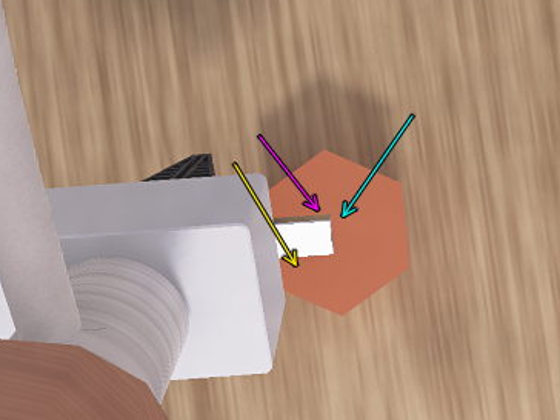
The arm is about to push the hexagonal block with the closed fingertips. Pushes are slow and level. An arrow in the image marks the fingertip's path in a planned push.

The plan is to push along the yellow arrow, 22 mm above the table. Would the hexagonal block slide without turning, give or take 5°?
No

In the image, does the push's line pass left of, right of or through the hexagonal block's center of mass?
Left of it

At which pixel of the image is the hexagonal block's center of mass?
(336, 233)

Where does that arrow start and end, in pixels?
From (234, 164) to (295, 264)
